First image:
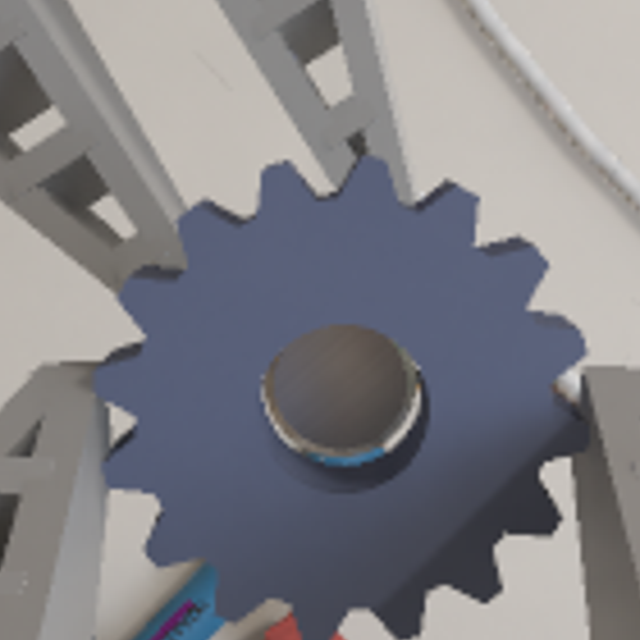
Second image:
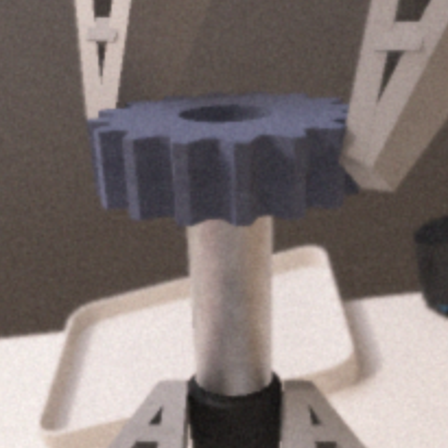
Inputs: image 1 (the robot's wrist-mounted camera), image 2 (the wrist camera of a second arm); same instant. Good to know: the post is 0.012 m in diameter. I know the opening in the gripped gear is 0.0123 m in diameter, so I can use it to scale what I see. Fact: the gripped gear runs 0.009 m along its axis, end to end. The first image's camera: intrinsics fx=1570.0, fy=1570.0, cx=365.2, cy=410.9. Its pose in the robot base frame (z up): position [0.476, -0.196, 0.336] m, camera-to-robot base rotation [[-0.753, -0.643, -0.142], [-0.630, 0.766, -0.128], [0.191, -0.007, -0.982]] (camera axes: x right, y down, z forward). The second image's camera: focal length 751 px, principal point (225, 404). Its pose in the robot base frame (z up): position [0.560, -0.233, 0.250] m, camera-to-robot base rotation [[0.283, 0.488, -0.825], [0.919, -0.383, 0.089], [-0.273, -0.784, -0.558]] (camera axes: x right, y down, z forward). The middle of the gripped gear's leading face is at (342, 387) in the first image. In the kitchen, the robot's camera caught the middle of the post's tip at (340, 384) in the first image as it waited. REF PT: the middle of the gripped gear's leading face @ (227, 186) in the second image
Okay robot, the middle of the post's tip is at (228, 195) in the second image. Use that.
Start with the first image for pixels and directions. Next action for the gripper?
It's lined up and straight, so push it straight on.

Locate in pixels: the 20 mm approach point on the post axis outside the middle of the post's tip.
(343, 435)

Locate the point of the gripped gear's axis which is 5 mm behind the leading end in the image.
(342, 398)

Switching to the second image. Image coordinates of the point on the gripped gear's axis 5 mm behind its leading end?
(226, 148)

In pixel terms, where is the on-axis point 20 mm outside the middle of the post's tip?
(223, 34)

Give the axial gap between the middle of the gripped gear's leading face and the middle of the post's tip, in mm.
1.2 mm

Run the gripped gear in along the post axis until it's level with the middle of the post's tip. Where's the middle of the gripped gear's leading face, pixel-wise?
(228, 195)

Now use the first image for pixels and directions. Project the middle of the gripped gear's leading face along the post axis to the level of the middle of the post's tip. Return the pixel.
(341, 384)
